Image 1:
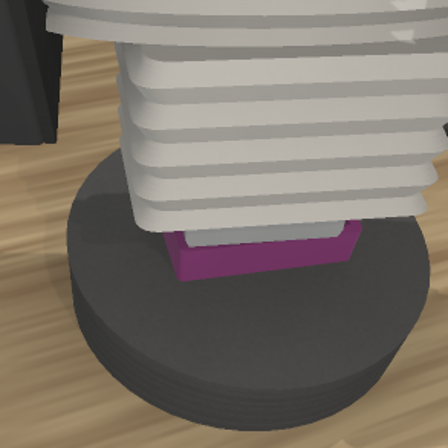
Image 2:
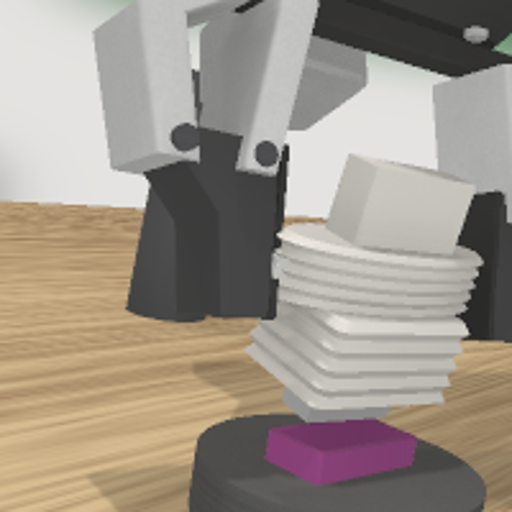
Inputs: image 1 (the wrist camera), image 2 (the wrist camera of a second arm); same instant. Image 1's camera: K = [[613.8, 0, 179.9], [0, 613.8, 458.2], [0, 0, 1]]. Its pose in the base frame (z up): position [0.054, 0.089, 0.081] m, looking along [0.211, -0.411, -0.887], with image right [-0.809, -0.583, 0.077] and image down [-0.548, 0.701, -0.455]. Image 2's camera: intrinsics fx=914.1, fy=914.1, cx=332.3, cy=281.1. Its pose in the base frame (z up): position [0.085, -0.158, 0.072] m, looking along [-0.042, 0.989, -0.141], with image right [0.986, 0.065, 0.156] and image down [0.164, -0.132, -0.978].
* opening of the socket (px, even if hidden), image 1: [260, 205]
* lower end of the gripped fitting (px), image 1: [257, 225]
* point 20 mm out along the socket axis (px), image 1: [291, 71]
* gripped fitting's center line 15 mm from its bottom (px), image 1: [272, 113]
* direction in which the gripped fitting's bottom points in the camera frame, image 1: [-0.02, 0.61, 0.79]
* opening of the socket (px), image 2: [345, 433]
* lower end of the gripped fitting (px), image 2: [334, 410]
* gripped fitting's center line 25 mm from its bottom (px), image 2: [371, 298]
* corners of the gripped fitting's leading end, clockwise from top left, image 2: [283, 402], [359, 398], [383, 417], [307, 423]
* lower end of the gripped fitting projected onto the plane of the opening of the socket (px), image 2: [332, 421]
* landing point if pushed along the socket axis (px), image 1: [253, 238]

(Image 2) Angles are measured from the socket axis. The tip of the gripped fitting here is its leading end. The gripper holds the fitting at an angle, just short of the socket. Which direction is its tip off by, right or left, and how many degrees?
Left, 9 degrees

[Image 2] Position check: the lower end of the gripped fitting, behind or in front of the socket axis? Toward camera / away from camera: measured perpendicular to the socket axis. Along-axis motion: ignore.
behind

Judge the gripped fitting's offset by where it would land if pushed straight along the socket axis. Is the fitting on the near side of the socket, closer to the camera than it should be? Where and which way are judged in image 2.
No

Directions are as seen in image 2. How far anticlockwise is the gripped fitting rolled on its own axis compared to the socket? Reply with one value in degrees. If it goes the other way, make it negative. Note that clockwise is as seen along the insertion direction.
-5

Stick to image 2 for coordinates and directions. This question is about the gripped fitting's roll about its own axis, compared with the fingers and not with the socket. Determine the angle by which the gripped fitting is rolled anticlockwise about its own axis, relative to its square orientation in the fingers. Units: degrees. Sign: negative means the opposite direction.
8

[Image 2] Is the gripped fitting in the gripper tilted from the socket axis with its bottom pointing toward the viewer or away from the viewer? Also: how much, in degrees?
7° away

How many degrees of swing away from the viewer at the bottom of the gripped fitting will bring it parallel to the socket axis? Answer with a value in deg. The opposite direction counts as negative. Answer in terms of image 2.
-7

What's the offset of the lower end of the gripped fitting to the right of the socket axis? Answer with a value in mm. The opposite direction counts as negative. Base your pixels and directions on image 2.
-2.9
